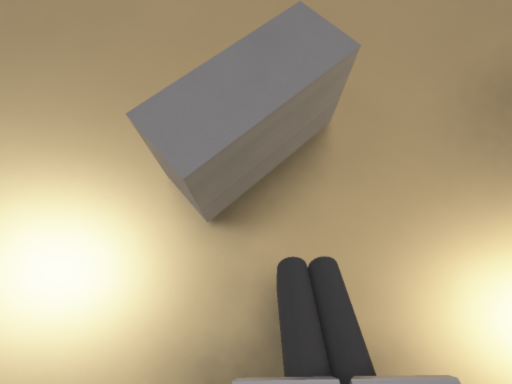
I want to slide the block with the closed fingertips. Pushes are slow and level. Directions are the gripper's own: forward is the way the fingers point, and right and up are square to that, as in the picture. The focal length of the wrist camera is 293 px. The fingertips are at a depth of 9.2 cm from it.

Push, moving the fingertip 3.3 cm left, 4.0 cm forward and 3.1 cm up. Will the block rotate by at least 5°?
Yes.

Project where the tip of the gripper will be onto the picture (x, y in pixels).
(209, 135)

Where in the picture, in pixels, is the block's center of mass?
(250, 118)
